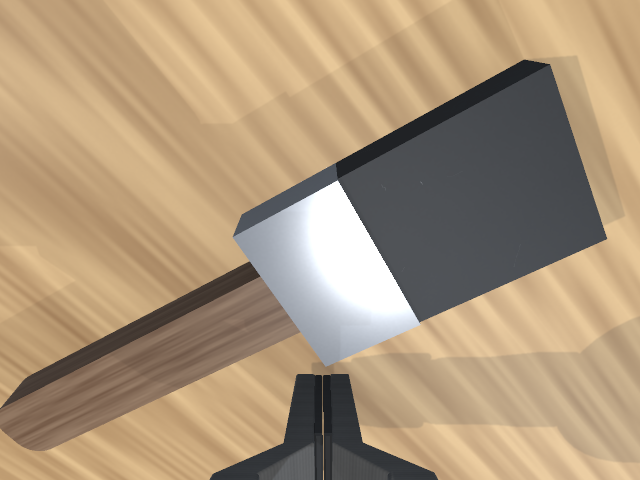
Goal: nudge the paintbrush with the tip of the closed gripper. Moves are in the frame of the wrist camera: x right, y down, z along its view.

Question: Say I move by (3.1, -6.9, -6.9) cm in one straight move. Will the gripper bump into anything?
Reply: Yes.
